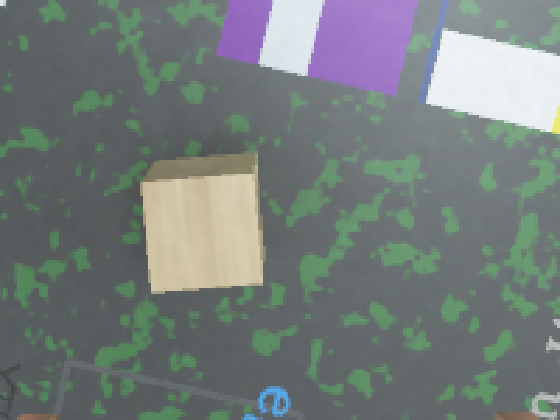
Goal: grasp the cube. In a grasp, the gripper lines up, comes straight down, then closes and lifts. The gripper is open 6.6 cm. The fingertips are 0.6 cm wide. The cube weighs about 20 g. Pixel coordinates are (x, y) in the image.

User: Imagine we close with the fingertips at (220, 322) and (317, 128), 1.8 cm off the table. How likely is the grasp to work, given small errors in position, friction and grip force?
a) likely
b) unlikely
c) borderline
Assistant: b
